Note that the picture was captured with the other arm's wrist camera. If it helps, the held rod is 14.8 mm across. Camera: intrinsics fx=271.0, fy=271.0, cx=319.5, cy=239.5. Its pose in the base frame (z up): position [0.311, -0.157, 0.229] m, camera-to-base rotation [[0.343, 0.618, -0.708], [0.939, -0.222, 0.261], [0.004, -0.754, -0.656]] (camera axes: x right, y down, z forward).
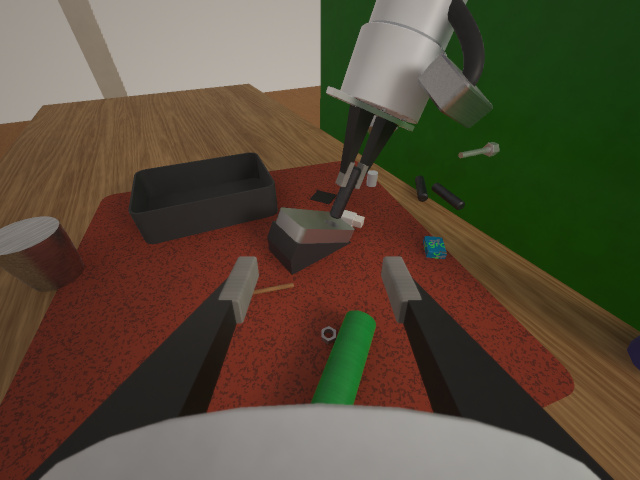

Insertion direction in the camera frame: [-0.36, 0.85, 0.37]
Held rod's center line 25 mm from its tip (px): (342, 197)
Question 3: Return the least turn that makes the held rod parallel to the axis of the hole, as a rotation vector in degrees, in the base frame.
[0, 0, 0]
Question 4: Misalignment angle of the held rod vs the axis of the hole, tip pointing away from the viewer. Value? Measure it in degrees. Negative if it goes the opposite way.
0
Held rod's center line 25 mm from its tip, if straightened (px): (342, 197)
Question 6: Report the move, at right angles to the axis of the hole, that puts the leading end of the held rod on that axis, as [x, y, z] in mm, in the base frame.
[0.1, 0.2, -0.1]
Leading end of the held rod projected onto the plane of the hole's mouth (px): (331, 223)
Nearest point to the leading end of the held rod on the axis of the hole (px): (334, 216)
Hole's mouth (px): (331, 223)
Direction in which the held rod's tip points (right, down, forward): [-0.36, 0.85, 0.38]
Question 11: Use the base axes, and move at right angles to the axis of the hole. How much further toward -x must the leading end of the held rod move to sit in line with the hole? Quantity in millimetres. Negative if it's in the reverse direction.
0
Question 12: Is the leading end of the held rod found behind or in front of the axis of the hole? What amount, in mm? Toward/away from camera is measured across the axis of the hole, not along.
Unclear from this view: somewhere between 11 mm in front and 6 mm behind. A closer look or another angle would help.
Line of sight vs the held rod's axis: 74°
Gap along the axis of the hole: 9 mm
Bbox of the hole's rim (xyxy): [324, 219, 338, 227]
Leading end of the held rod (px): (334, 216)
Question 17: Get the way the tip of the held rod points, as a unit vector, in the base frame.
[0.14, -0.43, -0.89]
